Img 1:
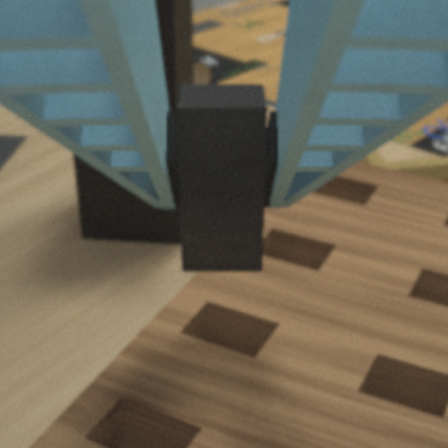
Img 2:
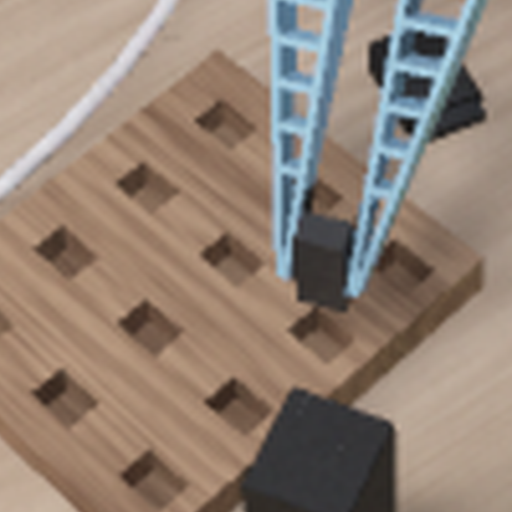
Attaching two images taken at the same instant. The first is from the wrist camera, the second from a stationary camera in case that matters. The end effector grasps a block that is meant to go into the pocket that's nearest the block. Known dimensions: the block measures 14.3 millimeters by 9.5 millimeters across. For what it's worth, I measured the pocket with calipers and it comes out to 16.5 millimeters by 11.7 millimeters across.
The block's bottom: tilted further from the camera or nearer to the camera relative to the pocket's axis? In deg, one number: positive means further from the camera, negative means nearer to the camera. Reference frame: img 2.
0
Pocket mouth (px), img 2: (321, 335)
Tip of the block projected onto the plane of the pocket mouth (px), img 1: (222, 336)
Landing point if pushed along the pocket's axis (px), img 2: (329, 329)
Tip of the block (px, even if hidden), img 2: (327, 294)
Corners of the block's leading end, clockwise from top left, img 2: (309, 276), (354, 287), (345, 313), (299, 301)
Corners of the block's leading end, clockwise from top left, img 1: (186, 245), (257, 245), (259, 271), (184, 271)
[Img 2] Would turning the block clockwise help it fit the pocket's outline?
Yes.
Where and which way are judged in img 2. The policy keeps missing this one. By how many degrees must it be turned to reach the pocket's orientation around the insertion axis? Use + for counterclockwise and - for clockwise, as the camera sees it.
-28°
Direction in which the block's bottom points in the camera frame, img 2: [0.06, 0.59, 0.81]
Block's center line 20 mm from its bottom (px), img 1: (222, 159)
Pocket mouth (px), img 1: (230, 328)
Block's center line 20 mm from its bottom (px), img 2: (324, 254)
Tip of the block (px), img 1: (222, 258)
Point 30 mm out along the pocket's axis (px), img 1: (230, 196)
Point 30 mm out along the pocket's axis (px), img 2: (317, 277)
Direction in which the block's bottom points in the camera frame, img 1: [0.00, 0.86, 0.52]
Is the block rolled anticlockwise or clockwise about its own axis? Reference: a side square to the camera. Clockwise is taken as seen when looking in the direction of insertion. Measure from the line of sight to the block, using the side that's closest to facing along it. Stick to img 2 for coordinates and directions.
Clockwise
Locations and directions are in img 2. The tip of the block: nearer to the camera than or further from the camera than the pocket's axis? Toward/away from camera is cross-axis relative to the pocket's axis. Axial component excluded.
Further
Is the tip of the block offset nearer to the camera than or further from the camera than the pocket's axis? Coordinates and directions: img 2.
Further
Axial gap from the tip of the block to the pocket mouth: 18.5 mm
